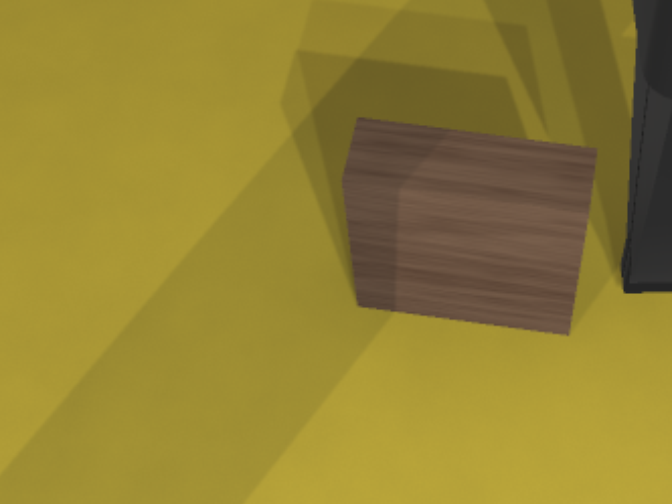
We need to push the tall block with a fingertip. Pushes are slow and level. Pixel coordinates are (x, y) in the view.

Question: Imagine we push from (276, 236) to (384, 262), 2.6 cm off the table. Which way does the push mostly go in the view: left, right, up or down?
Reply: right

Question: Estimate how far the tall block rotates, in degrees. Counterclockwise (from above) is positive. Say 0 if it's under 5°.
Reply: 11
